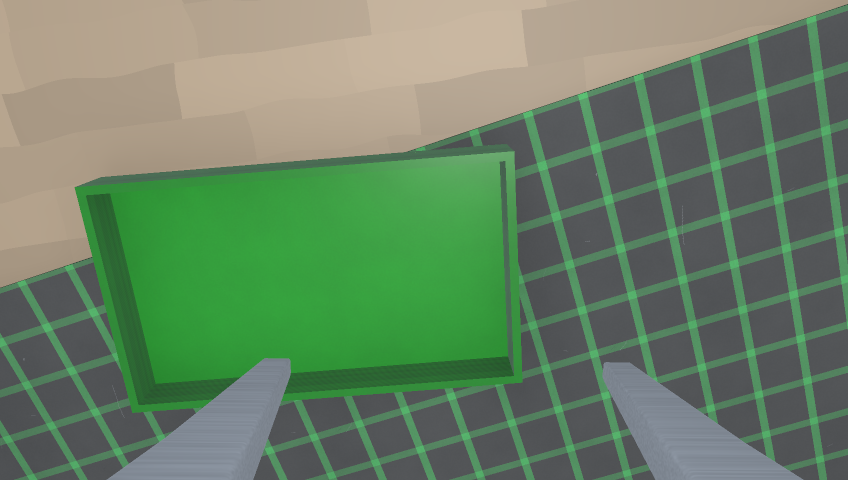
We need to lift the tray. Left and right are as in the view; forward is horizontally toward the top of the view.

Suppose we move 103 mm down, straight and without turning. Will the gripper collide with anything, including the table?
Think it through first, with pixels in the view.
Path of the gripper's tip: (447, 368) to (435, 251)
Height above the table: 136 mm to 33 mm
Nothing is in the way.
Answer: No.

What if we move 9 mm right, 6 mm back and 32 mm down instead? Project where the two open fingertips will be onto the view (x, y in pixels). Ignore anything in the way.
(339, 334) and (599, 337)

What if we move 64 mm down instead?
(324, 282) and (552, 285)

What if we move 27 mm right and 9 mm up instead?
(389, 382) and (717, 386)

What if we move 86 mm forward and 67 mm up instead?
(138, 15) and (818, 30)
